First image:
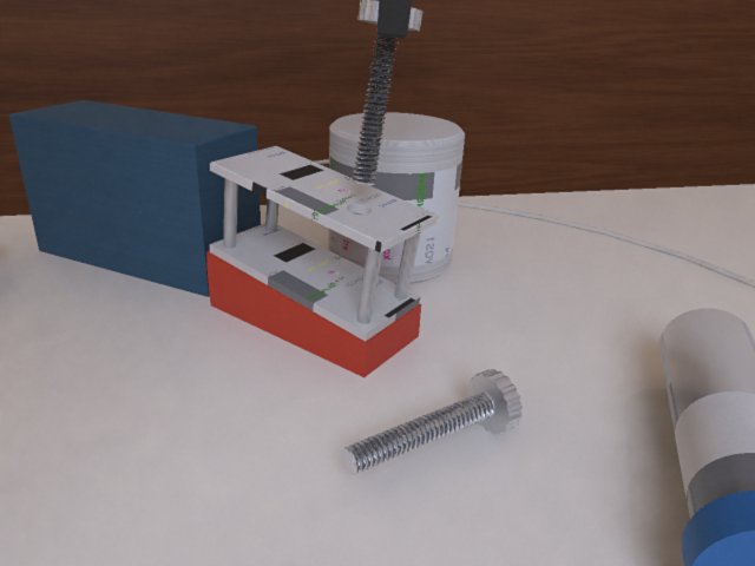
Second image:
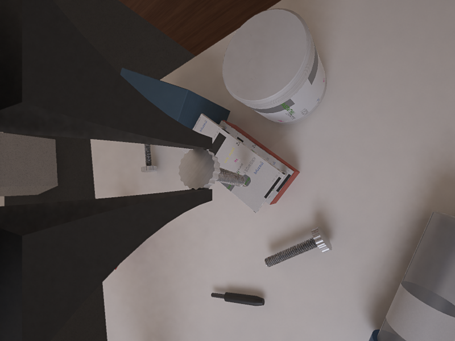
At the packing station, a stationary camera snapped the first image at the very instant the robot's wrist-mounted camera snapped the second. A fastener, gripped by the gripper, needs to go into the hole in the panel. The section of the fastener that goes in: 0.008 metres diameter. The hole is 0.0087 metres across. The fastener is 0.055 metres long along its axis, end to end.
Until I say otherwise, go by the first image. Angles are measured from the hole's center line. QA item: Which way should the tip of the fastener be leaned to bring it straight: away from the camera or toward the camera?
The tip should be leaned 11° away from the camera.
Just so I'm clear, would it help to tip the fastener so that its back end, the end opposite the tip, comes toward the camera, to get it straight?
Yes
